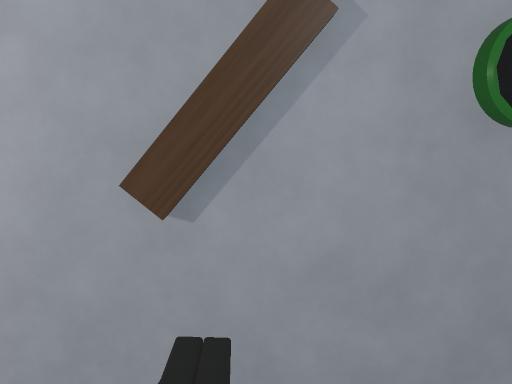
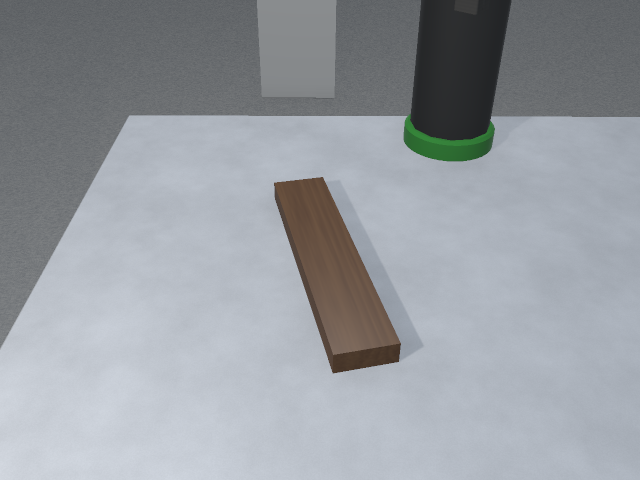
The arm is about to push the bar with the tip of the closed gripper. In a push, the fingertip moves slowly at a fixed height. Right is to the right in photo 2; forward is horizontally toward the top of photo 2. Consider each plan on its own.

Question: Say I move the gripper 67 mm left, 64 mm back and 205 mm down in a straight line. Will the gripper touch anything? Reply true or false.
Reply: true

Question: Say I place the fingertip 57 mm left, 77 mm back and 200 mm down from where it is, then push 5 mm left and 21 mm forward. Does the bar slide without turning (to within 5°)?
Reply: Yes

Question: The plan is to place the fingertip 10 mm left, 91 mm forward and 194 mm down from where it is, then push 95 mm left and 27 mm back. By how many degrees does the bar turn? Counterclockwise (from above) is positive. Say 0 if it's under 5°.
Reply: 30

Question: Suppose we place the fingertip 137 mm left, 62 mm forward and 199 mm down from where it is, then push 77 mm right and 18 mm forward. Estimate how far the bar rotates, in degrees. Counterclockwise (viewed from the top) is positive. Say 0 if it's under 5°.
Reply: -26

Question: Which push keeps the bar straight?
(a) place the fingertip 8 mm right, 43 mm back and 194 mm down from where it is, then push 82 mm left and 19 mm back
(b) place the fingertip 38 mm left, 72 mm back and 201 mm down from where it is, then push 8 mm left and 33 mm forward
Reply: (b)

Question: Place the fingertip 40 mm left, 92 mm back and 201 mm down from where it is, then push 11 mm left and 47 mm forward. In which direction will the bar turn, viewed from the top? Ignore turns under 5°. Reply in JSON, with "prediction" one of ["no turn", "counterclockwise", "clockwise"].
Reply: {"prediction": "no turn"}

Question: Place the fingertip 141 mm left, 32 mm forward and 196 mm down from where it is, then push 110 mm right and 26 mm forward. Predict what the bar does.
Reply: It slides, and turns clockwise by about 30° (seen from above).

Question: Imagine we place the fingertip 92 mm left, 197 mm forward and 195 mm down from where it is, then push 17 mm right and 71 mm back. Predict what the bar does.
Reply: It slides along with almost no turn.

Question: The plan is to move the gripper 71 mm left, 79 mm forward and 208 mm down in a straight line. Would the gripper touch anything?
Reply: Yes.
